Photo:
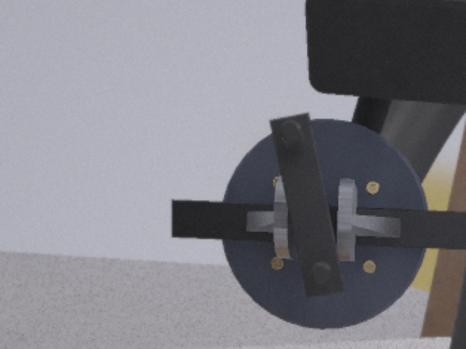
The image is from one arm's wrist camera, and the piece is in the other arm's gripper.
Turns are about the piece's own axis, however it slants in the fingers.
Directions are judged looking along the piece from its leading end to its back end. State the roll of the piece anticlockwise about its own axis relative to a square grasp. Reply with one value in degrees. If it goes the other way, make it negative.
13.9
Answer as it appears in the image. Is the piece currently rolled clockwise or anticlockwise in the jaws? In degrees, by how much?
anticlockwise, 13.9 degrees
